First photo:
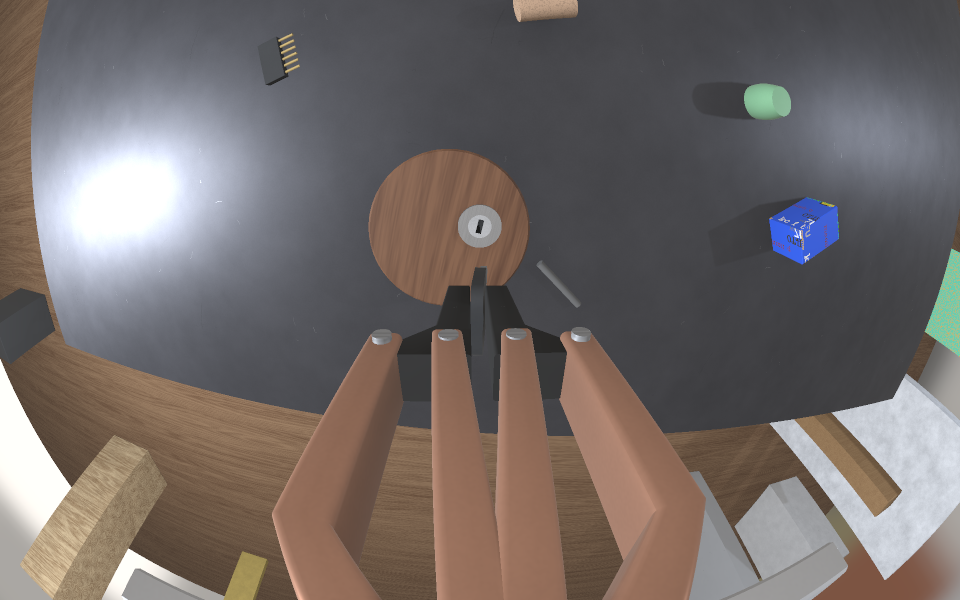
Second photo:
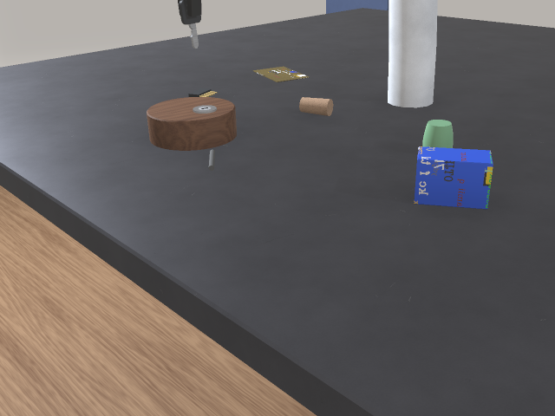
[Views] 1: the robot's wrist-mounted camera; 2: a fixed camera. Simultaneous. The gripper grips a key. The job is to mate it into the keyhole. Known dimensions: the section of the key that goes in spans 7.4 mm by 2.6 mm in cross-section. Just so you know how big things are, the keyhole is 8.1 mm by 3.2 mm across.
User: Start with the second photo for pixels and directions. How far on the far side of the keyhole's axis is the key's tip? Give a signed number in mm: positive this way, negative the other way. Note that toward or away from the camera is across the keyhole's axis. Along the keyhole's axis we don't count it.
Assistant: -3

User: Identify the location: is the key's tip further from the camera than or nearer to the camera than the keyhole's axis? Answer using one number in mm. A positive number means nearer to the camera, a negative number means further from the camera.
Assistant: 3

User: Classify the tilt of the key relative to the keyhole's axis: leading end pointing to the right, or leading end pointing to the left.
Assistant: Right

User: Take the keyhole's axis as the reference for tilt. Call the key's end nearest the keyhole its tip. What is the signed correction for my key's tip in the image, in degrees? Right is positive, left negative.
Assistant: -3.7°

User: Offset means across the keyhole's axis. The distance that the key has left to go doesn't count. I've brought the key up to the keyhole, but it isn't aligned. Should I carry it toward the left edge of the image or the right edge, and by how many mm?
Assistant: The right edge, 4 mm

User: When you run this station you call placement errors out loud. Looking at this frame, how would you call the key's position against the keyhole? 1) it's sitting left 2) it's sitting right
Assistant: 1

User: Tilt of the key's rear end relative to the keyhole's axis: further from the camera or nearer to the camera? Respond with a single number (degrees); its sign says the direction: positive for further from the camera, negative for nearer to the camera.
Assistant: 3.6

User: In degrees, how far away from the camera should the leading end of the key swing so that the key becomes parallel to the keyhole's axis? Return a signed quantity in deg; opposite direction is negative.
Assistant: 3.6

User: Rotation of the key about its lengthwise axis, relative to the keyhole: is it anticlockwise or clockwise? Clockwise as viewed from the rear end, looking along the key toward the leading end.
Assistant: Anticlockwise
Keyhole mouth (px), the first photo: x=479, y=226
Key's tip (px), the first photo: x=484, y=272
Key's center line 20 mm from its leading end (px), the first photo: x=481, y=290
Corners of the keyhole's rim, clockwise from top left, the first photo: x=478, y=219, x=484, y=220, x=480, y=233, x=475, y=232
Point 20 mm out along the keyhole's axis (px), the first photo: x=481, y=234
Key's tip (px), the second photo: x=195, y=48
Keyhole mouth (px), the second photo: x=204, y=108
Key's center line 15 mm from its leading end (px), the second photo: x=193, y=33
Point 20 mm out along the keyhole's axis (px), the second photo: x=203, y=89
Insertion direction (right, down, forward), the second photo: [0.02, 0.90, 0.42]
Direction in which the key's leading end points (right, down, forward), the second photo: [0.09, 0.92, 0.37]
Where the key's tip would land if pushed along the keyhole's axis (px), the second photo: x=200, y=109
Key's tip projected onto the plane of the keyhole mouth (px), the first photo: x=479, y=235
